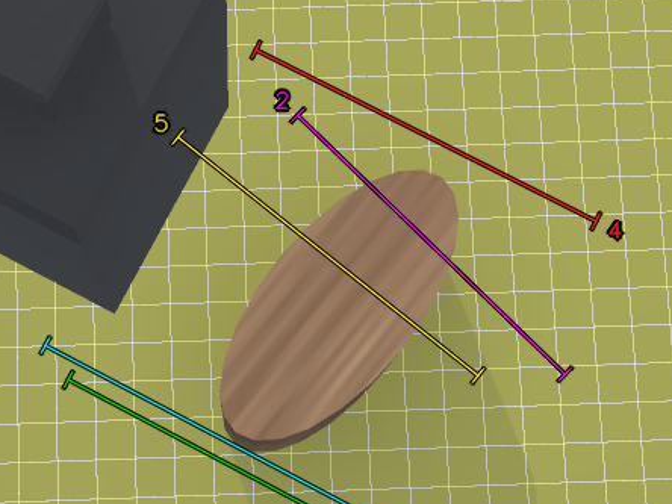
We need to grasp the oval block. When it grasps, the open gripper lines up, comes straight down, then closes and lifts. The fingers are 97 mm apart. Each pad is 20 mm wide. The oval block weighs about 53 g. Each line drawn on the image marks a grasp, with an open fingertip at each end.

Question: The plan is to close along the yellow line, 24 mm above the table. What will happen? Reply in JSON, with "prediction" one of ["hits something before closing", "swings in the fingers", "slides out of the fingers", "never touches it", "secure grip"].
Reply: {"prediction": "secure grip"}
